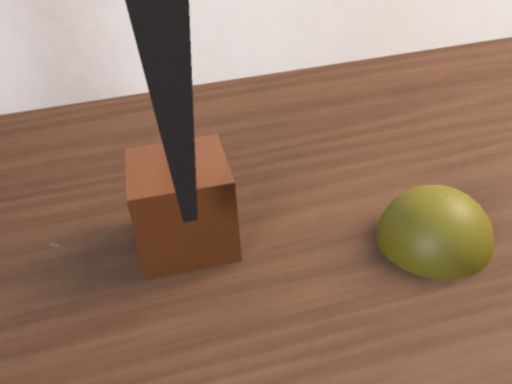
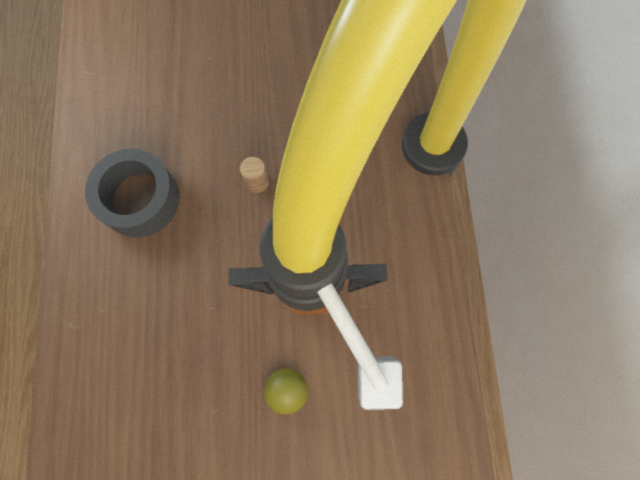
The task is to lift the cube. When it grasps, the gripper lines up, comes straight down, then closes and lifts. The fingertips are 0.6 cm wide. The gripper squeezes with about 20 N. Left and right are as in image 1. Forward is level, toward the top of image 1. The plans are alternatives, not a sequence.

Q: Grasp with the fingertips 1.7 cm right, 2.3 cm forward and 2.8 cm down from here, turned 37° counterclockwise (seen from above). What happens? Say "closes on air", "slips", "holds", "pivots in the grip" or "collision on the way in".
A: slips

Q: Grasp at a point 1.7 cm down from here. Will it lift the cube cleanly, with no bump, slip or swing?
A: Yes

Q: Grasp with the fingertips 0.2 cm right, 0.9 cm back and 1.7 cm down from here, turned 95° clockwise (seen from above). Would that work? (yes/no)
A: yes

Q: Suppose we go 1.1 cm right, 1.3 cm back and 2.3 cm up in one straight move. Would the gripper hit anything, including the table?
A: No.

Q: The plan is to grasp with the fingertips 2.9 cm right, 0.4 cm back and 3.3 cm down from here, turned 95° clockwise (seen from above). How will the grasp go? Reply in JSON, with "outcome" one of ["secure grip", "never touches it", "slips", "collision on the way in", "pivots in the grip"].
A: {"outcome": "collision on the way in"}

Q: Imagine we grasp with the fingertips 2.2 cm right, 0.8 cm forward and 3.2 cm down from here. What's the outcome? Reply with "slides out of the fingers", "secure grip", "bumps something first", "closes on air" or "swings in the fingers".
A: secure grip

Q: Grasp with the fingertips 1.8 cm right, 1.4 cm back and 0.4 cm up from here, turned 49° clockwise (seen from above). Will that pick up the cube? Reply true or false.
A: false

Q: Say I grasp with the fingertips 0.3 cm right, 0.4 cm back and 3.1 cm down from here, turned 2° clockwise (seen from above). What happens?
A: It's held firmly, and lifts cleanly.

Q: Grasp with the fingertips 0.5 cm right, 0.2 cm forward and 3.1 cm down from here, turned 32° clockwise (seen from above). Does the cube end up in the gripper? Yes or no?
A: Yes

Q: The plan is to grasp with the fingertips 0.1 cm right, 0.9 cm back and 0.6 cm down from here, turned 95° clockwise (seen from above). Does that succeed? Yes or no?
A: Yes
